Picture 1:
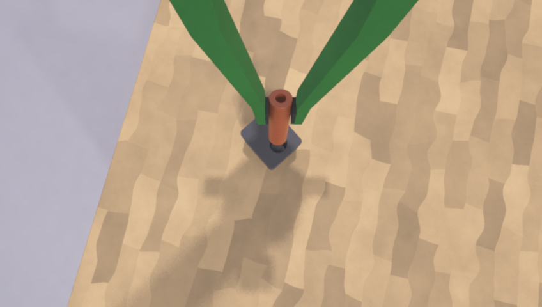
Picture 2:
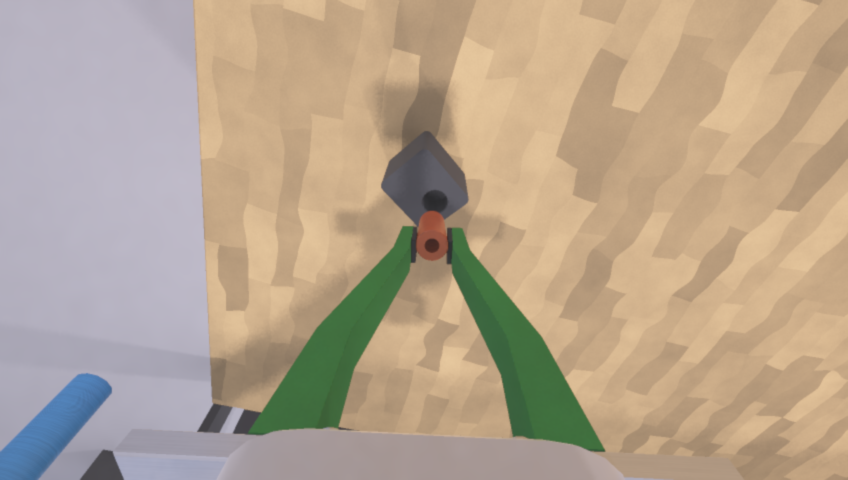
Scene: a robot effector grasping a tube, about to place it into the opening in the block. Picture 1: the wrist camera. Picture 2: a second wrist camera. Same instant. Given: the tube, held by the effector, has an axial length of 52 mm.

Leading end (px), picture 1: (277, 137)
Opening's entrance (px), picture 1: (278, 143)
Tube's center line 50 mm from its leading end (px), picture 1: (280, 100)
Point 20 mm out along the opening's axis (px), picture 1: (278, 140)
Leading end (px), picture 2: (431, 223)
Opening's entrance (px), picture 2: (434, 202)
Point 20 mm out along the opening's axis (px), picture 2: (434, 215)
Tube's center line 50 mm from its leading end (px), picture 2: (432, 244)
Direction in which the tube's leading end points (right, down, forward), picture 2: [0.02, -0.24, 0.97]
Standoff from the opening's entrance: 31 mm
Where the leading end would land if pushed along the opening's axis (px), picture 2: (432, 201)
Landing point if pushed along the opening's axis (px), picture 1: (276, 142)

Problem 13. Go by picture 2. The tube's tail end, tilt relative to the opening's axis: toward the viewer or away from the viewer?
Toward

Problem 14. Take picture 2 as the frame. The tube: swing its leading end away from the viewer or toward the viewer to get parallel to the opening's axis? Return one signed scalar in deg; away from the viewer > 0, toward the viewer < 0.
-17

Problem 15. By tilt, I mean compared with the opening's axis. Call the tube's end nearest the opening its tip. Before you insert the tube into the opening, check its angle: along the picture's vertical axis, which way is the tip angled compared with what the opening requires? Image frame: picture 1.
Down
